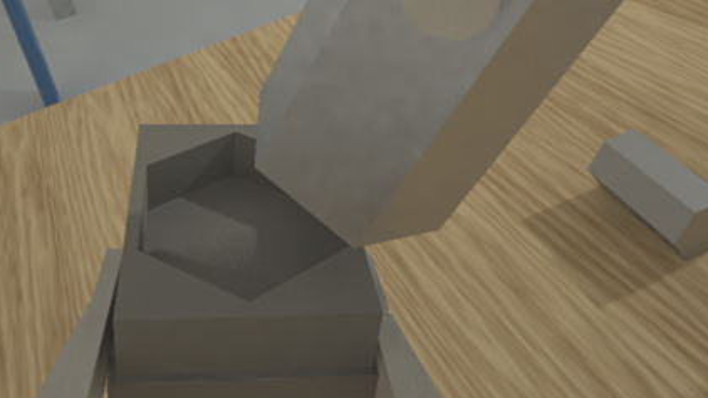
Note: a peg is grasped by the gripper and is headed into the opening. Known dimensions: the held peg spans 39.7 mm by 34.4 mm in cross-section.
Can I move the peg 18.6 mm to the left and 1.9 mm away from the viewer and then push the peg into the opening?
Not yet. Swing the peg's back end 19° to the left, pivoting on its leading end. Turn it 7° anticlockwise, as seen from its back end. Then make that move, and push it straight in.
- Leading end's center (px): (344, 157)
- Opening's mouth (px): (241, 203)
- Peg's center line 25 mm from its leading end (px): (410, 53)
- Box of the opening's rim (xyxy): [138, 135, 346, 295]
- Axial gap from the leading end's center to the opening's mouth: 16.1 mm
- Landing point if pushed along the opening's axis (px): (334, 223)
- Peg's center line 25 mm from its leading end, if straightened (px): (361, 38)
